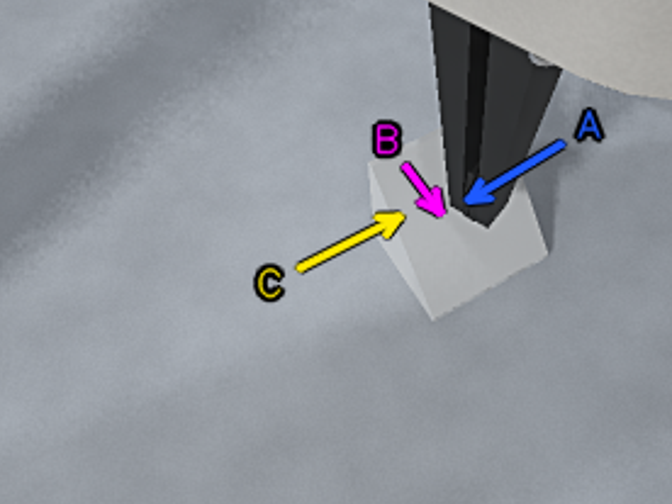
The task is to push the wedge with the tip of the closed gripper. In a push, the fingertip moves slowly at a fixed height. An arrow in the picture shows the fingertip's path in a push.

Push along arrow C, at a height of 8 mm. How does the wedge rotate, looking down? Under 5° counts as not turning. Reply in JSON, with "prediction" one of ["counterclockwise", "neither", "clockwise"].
{"prediction": "clockwise"}
